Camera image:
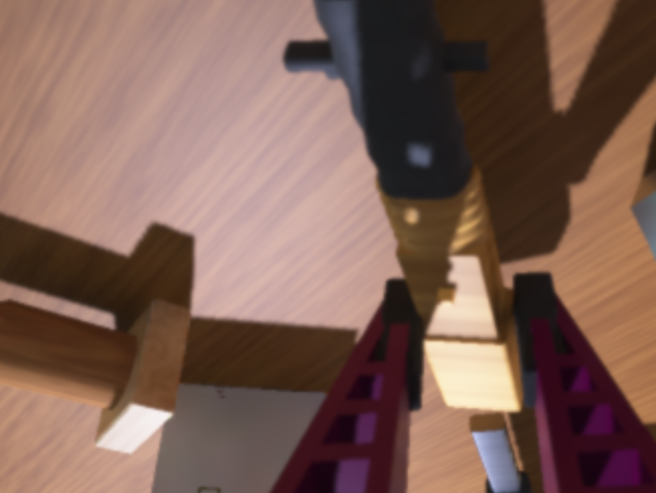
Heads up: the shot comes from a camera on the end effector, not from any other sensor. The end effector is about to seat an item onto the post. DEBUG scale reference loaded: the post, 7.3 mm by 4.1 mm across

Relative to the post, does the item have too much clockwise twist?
Yes.
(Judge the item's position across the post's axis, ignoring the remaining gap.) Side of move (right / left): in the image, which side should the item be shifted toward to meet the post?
Left
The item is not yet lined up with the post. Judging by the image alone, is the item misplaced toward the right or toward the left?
Toward the right
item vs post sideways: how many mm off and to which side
2.2 mm, right
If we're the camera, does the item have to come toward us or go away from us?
away from us
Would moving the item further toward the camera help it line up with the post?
No
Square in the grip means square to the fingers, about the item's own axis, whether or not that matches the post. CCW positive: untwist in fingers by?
+10°
